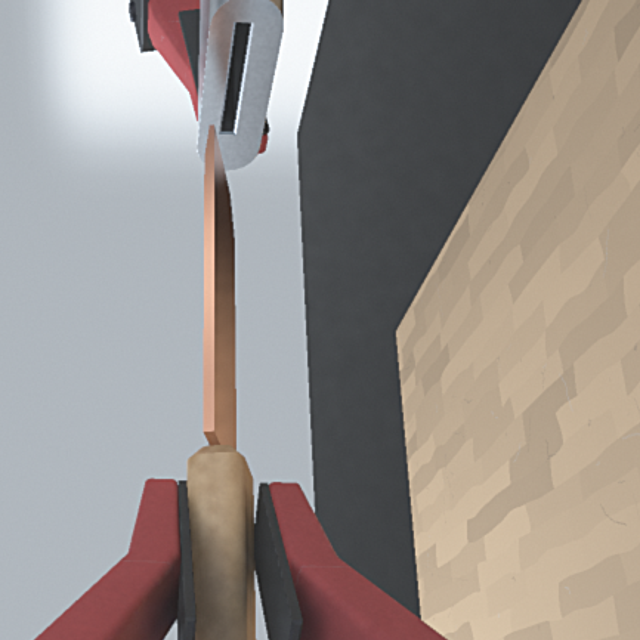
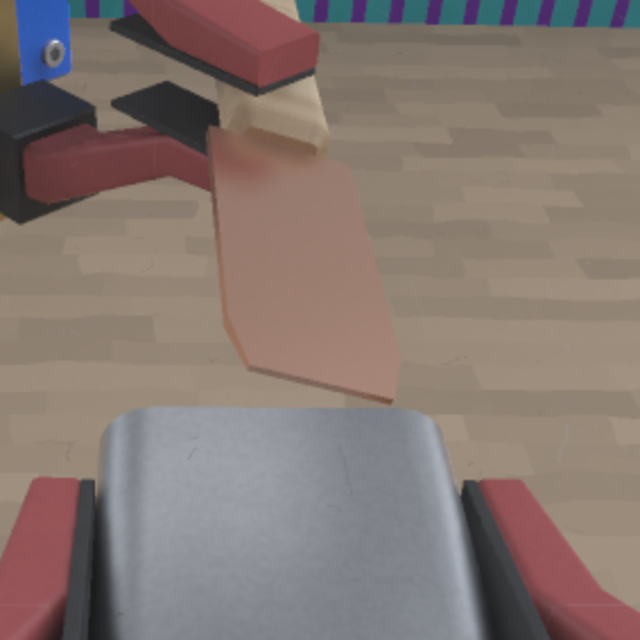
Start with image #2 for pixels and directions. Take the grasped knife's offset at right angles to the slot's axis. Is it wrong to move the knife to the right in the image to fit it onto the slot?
Yes

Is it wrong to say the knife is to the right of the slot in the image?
No
